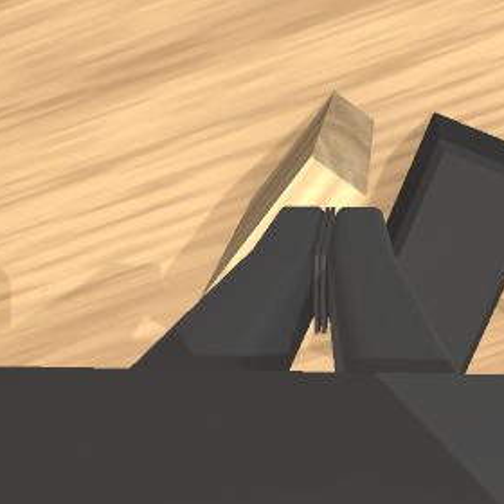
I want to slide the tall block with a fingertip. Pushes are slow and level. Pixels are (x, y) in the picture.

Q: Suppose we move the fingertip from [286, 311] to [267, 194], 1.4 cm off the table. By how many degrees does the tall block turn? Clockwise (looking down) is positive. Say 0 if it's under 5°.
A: 23

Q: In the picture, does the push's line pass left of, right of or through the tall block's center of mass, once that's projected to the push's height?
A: Left of it
